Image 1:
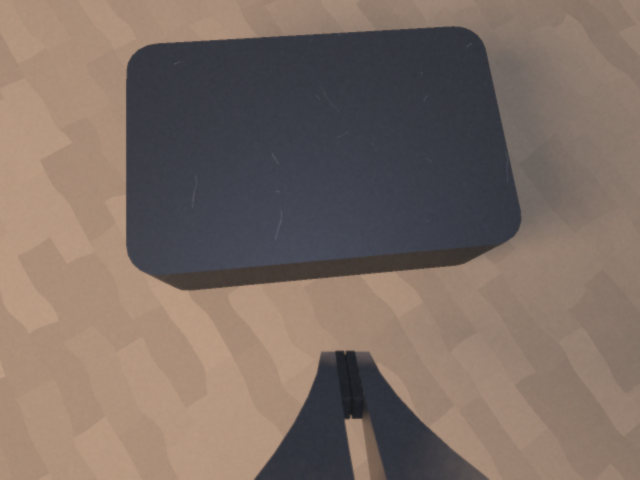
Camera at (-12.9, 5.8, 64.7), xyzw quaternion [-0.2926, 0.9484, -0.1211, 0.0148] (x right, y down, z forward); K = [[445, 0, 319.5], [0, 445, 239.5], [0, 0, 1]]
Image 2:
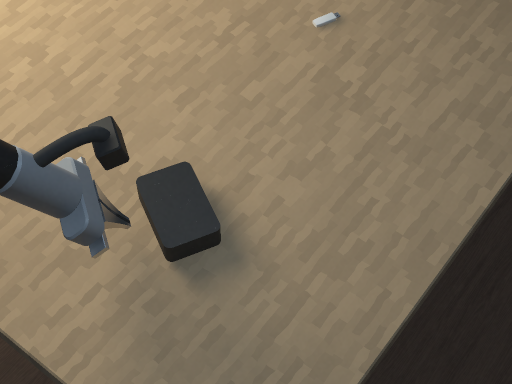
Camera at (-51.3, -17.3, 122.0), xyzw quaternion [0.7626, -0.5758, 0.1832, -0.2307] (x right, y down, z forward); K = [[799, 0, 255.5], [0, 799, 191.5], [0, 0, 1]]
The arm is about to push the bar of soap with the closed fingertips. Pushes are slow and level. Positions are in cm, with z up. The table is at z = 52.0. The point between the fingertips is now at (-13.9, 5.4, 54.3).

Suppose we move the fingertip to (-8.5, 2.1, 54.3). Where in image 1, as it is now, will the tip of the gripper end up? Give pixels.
(240, 128)

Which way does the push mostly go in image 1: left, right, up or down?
up

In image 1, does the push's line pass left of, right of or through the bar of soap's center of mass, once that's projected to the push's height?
Left of it

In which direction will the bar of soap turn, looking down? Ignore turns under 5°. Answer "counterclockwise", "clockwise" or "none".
clockwise

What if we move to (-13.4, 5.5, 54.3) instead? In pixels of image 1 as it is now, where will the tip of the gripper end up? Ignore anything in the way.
(323, 352)

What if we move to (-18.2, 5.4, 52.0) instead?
(472, 452)
